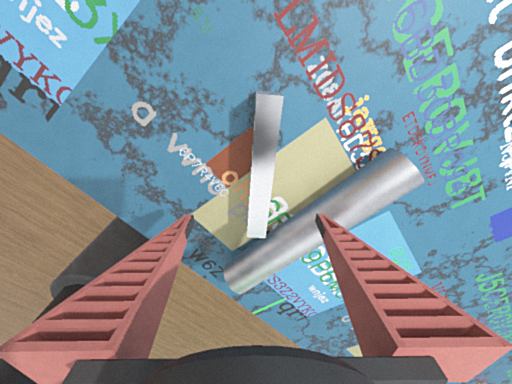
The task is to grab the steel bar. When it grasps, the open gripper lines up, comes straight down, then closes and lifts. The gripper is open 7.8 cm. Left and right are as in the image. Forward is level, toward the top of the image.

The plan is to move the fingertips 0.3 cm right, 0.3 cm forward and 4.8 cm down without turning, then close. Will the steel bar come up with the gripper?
Yes.
